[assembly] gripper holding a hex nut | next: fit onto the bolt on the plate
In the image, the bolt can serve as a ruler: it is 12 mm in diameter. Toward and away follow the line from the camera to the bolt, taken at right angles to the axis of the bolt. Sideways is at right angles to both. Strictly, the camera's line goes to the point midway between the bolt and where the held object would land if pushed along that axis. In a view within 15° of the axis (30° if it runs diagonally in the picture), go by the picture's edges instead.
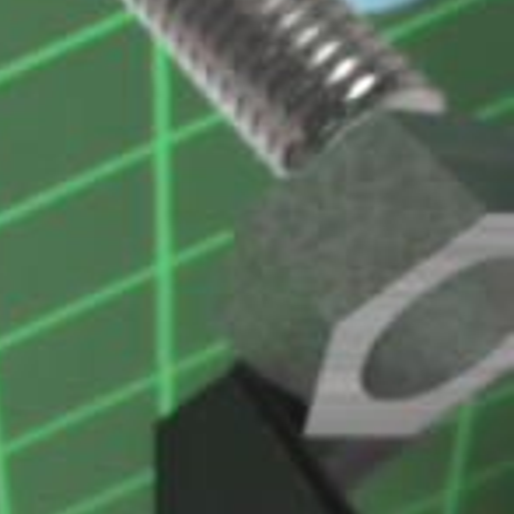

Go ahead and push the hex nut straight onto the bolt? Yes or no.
No. Move the hex nut 4.3 mm right and 8.1 mm to the far side. Then guide it straight on.
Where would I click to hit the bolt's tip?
(374, 153)
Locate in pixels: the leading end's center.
(346, 221)
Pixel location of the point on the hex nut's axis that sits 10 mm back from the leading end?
(448, 327)
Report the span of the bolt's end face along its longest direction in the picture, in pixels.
171
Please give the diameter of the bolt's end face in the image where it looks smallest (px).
80
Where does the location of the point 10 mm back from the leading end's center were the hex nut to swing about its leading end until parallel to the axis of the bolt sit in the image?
(445, 331)
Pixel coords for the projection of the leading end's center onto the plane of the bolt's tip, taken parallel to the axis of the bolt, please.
(283, 150)
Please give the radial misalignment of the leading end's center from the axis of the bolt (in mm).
9.2
